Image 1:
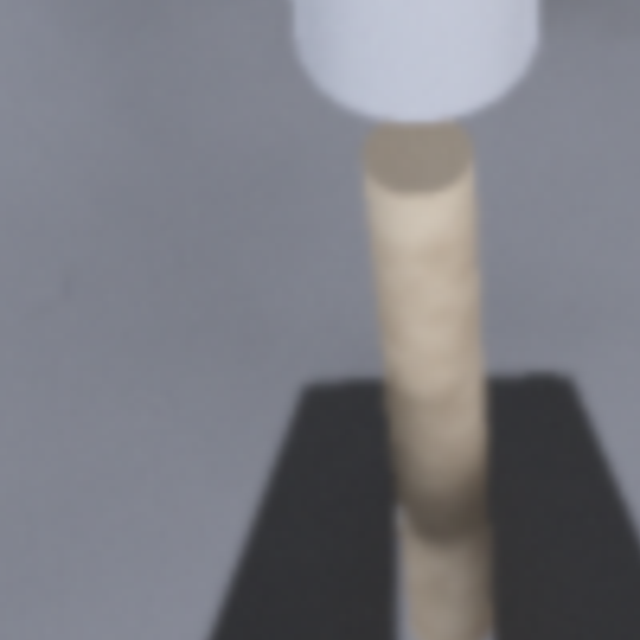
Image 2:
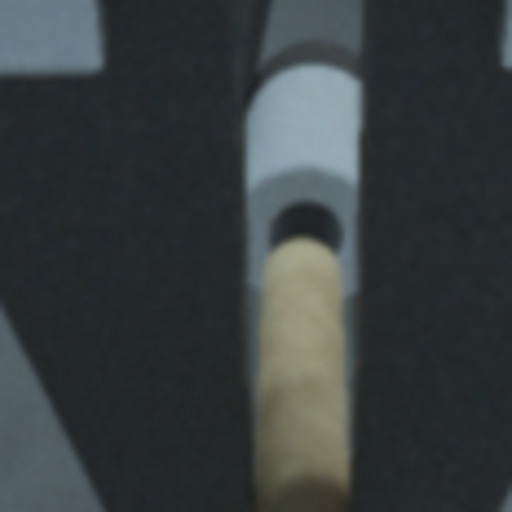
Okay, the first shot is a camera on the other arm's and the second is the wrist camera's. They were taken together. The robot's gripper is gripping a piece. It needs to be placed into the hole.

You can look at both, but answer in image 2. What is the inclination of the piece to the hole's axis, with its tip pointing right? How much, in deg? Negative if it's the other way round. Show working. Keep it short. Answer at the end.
Tip at [302, 277]
30 mm back along its center line: [301, 479]
If it were straight, that would be at [287, 484]
The difference has a component of 14.1 px right
At about 13.38 px/mm, that's 14.1 / 13.38 = 1.1 mm
Its tail end leans asin(1.1 / 30) = 2° that way, so its tip points left
Answer: -2

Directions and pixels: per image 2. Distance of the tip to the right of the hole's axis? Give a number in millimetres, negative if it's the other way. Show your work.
Tip at [302, 277], hole at [306, 239]
Gap along the axis ≈ 9.4 mm
Pushed straight in, it lands at [305, 225]
Its miss has a component of 1.4 px left
Scale that way ≈ 10.66 px/mm
Offset = 1.4 / 10.66 = 0.1 mm
Answer: -0.1

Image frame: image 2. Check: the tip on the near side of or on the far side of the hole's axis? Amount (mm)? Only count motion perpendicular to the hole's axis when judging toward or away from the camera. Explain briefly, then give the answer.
Image 2: tip at [302, 277], hole at [306, 239]
Image 1: tip at [417, 153], hole at [416, 33]
Let g be the gap along the axis, d the offset away from image 2's camera, and s the offset to the right in image 2
s ≈ -0.1 mm
In image 2 it looks 3.2 mm out along the axis: 0.47 g + 0.88 d = 3.2
In image 1 it looks 7.4 mm out along the axis: 0.68 g - 0.73 d - 0.05 s = 7.4
Solving: g = 9.4 mm, d = -1.4 mm
Answer: 1.4 mm to the near side
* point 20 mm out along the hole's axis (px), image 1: [419, 237]
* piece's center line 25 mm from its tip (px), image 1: [434, 379]
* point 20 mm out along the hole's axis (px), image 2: [298, 357]
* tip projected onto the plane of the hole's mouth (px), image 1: [415, 51]

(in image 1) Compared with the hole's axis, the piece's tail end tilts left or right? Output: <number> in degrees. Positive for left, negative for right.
-2
